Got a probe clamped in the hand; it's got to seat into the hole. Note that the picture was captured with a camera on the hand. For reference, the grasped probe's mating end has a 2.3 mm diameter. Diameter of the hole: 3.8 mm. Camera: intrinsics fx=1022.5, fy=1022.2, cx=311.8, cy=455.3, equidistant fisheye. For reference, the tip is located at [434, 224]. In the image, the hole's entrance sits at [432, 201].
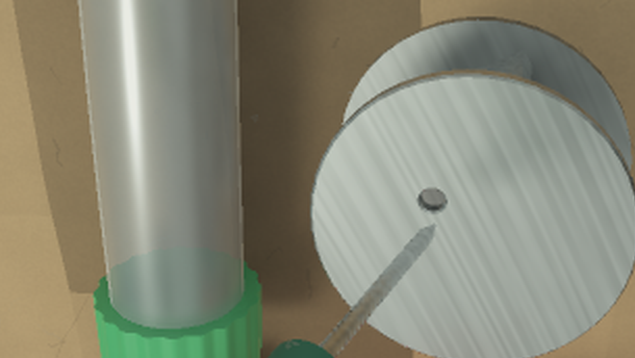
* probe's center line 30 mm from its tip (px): [342, 334]
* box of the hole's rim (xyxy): [419, 189, 444, 212]
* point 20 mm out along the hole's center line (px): [416, 270]
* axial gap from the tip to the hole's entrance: 10.9 mm
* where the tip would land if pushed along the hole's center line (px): [442, 190]
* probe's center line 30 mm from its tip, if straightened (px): [406, 349]
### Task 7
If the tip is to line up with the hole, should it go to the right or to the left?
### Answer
left
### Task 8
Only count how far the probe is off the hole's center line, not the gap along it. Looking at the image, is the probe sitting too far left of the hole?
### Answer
No
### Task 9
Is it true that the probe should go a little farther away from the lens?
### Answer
Yes
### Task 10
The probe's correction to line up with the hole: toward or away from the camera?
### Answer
Away
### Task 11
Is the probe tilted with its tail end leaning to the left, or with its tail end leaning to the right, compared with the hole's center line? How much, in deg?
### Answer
left, 15 degrees
